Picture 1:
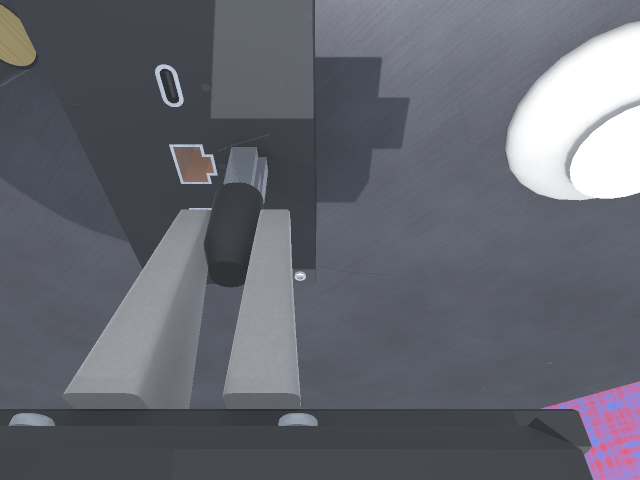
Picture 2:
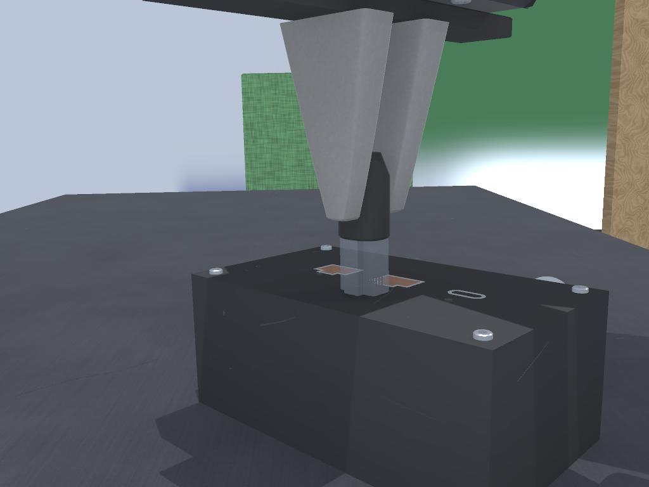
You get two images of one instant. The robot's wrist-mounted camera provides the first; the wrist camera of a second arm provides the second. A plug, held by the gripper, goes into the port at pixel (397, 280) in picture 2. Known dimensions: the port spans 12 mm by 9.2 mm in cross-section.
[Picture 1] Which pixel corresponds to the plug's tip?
(246, 163)
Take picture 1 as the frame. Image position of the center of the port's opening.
(191, 165)
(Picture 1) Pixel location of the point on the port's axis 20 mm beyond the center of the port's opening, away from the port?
(175, 217)
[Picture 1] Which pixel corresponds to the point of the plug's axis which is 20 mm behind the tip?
(237, 216)
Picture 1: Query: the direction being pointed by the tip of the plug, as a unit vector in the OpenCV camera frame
[0.00, -0.75, 0.66]
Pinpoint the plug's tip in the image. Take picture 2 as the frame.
(364, 291)
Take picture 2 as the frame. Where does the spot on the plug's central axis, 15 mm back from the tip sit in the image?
(364, 237)
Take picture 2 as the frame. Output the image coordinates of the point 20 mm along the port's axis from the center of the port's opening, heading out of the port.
(397, 212)
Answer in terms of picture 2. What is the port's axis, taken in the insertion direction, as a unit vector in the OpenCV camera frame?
[0.02, 0.98, 0.18]
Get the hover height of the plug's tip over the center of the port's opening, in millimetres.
0 mm
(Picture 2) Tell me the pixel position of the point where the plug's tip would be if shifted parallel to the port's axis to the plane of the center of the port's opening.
(364, 291)
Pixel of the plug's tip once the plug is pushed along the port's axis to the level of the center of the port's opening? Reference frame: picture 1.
(247, 163)
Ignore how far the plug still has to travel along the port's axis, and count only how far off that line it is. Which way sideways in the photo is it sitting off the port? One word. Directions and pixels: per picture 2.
left
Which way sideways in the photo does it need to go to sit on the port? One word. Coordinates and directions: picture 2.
right
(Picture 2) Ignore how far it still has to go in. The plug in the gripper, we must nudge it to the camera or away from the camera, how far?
Away from the camera, 12 mm.
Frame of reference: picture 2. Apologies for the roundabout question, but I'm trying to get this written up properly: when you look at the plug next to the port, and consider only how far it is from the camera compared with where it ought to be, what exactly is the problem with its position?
It's too close to the camera
